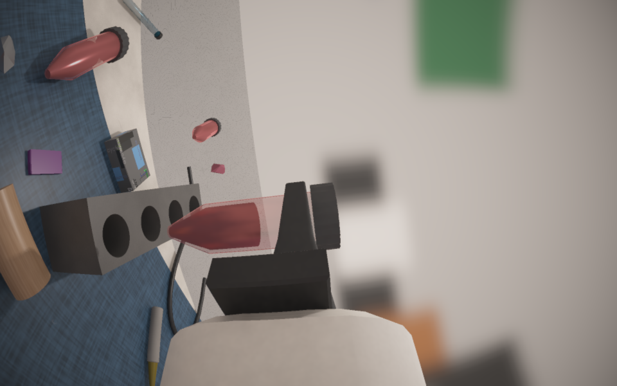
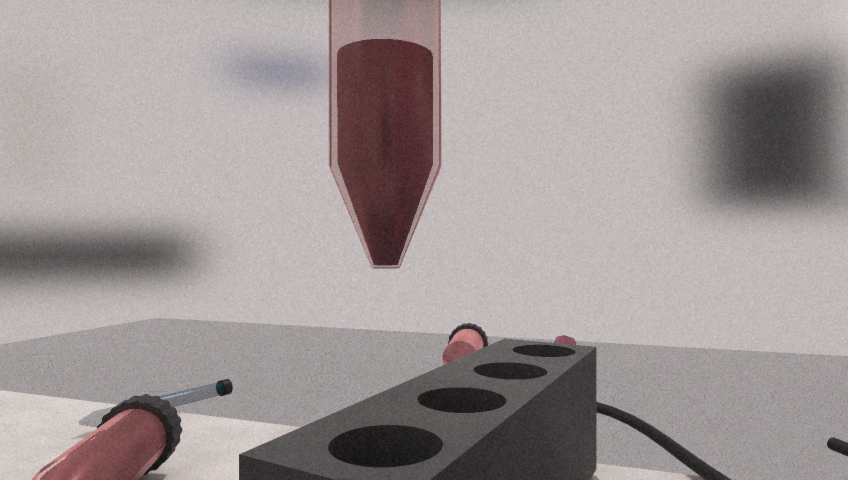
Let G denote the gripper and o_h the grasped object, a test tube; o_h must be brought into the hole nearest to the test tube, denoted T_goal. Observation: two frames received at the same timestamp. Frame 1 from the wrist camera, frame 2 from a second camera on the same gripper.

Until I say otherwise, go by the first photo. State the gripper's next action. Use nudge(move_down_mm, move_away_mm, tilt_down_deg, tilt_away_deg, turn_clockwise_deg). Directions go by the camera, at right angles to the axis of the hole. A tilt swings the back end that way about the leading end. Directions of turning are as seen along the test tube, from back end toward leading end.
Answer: nudge(0.0, 0.0, 0, 0, 0)
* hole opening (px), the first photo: (116, 235)
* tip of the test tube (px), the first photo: (170, 231)
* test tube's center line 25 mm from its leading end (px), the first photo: (207, 228)
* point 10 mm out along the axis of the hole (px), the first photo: (127, 235)
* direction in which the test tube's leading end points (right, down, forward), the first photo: [-0.99, 0.11, 0.01]
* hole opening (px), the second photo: (385, 444)
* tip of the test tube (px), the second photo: (385, 268)
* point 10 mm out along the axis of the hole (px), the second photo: (385, 404)
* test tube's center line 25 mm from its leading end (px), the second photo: (385, 168)
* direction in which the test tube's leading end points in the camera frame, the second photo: [0.00, 1.00, 0.00]
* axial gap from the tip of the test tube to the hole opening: 44.1 mm
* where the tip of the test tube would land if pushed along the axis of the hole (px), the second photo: (385, 443)
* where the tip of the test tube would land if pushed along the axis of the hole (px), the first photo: (116, 235)
